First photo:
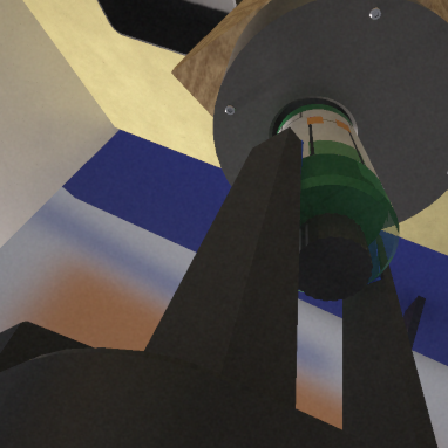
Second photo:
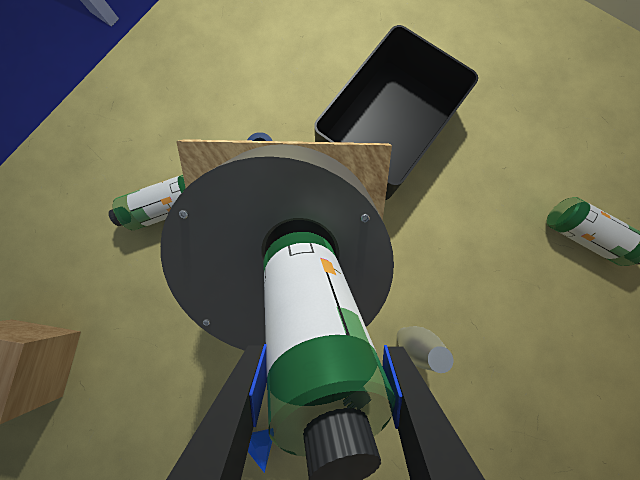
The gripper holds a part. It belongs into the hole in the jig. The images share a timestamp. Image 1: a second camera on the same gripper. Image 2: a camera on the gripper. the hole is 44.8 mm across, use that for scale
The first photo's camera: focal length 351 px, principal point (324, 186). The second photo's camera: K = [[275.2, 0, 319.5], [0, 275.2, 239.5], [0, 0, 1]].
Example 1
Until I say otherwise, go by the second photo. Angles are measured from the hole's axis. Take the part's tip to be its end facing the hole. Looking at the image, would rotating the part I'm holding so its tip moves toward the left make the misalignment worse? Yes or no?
Yes
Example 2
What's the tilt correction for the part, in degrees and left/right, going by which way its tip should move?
13° right
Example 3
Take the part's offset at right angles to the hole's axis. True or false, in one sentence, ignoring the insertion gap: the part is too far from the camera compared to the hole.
True, it is too far from the camera.
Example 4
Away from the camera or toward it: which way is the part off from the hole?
away
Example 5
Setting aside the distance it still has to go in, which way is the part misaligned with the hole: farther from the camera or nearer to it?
Farther
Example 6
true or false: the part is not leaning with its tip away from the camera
true
